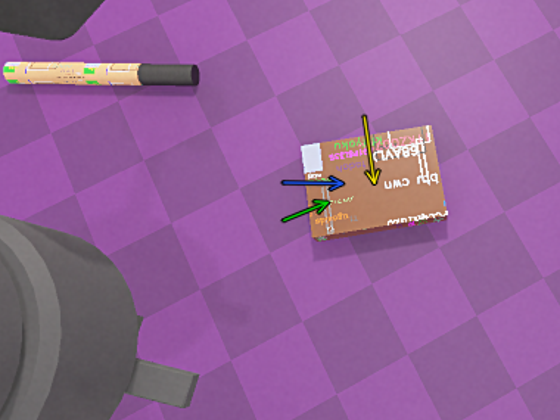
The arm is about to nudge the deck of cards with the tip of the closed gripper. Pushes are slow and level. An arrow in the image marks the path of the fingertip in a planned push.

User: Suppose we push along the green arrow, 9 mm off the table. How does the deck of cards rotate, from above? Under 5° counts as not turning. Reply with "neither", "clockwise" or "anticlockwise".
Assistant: neither
